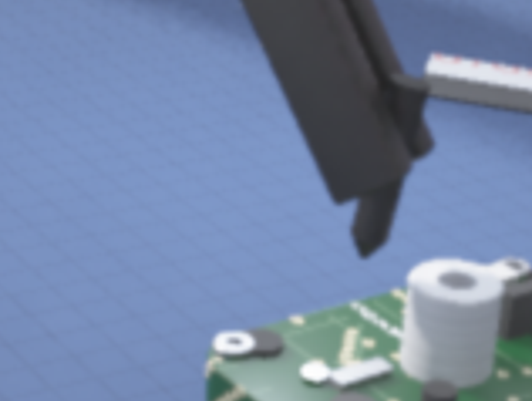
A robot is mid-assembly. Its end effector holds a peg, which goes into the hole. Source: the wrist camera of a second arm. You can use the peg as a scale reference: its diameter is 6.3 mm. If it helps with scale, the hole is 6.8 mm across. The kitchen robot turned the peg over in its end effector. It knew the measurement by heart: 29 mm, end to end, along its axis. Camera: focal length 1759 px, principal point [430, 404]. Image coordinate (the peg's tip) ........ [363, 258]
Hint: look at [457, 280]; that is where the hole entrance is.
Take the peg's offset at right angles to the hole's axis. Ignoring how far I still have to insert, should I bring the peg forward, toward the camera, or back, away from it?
I should bring it back.
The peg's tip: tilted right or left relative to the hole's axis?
left
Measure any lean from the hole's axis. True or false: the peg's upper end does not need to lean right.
true
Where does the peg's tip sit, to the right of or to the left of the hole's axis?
left
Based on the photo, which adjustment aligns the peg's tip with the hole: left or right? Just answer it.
right
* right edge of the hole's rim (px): [478, 283]
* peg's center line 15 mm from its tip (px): [387, 169]
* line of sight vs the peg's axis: 68°
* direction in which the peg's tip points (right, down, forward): [-0.26, 0.86, 0.43]
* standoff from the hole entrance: 3 mm
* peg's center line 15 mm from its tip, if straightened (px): [372, 169]
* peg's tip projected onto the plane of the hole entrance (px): [361, 275]
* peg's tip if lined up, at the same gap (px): [459, 263]
